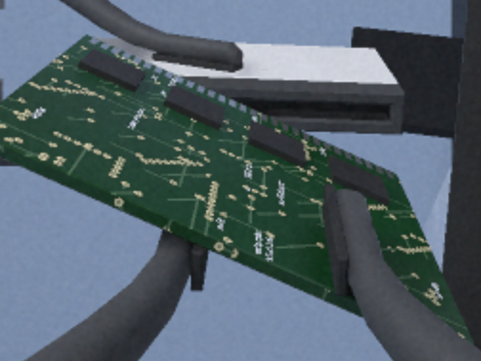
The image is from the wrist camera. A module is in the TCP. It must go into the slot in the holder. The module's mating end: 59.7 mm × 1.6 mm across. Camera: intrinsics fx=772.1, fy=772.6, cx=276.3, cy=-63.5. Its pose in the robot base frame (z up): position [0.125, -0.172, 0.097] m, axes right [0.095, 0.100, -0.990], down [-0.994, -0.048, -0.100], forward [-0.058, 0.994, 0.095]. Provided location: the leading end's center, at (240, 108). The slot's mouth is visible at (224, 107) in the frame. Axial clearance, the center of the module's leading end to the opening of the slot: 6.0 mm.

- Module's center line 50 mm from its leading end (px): (225, 235)
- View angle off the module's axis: 16 degrees
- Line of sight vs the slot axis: 16 degrees
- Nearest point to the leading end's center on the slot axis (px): (222, 117)
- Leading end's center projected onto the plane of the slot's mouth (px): (242, 99)
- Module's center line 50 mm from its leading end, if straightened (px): (225, 235)

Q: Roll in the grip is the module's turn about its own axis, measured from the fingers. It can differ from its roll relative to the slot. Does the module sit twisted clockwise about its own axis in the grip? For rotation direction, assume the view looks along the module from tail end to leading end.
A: Yes

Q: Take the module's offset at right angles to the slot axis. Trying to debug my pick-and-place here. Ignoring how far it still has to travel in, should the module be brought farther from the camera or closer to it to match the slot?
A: Farther

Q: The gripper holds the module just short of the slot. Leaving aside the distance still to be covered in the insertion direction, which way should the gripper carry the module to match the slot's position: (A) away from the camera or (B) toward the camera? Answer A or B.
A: A

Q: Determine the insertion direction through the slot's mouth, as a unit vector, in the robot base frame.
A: [0.00, 0.99, 0.11]

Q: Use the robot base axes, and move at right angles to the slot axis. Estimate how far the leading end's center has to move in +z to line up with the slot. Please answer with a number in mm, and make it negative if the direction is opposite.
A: +3.0

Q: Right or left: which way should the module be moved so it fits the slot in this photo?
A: left

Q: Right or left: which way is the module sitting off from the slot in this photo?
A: right

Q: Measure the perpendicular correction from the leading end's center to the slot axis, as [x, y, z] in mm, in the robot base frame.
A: [-1.9, -0.3, 3.0]

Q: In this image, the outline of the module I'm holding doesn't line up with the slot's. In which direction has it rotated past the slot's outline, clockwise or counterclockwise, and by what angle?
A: Clockwise, 22°.

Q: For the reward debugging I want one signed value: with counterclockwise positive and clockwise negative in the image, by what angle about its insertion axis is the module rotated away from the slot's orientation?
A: -22°

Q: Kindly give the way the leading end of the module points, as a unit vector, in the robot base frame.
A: [0.00, 0.99, 0.11]
